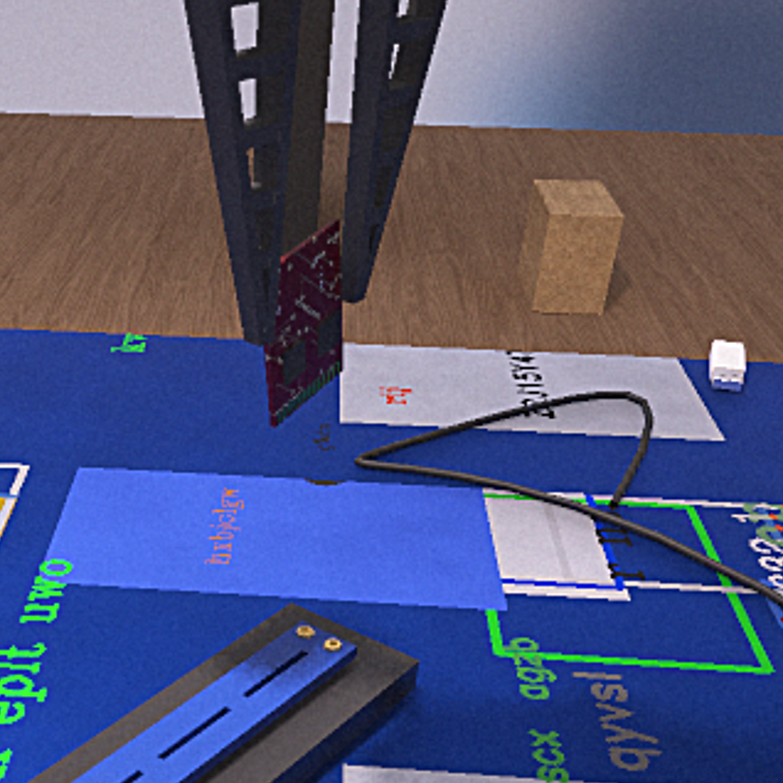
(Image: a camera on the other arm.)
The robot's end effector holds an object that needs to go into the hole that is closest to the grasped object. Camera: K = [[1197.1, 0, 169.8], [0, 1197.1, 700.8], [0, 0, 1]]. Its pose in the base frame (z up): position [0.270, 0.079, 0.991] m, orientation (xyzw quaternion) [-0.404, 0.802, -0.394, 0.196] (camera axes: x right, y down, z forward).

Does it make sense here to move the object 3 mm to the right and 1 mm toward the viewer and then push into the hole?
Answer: No. That move goes the wrong way. Tilt the object's tail end 7° to the right and 11° away from the viewer, pivoting on its lower end. Shift the object 3 mm to the left and 1 mm toward the viewer. Then push it straight in.

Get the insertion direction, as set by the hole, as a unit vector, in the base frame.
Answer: [0.00, 0.00, -1.00]

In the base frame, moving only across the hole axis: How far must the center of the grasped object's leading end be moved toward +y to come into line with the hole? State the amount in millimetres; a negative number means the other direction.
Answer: 3

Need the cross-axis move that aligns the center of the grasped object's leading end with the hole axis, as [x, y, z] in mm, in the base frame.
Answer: [1.3, 2.6, 0.0]

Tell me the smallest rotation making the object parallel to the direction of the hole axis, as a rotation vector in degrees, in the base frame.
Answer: [12, 3, 0]
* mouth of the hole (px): (276, 672)
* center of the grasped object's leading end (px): (307, 398)
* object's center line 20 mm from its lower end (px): (303, 325)
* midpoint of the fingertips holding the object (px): (306, 319)
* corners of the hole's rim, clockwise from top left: (242, 694), (303, 650), (308, 652), (248, 697)
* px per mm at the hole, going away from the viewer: 2.0
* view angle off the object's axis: 56°
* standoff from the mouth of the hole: 84 mm
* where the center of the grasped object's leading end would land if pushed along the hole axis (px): (286, 671)
